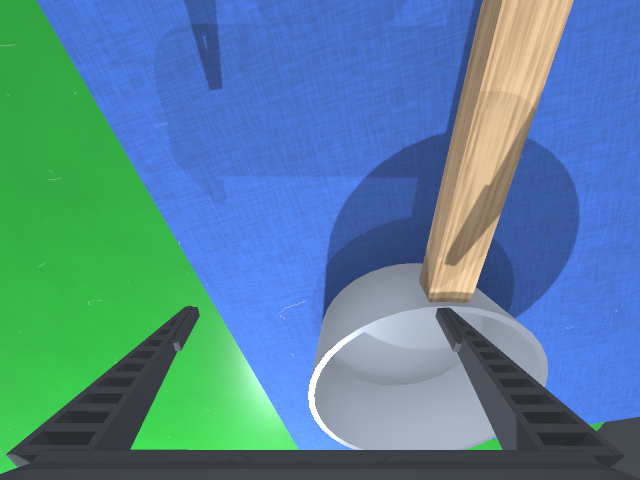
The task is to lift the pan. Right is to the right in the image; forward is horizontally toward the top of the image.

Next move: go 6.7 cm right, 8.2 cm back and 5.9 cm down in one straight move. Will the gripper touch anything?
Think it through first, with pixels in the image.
Path of the gripper's tip: (317, 311) to (405, 341)
Height above the table: 6.2 cm to 0.3 cm
After 9.3 cm, a finger hits the pan at (310, 390).
Answer: Yes
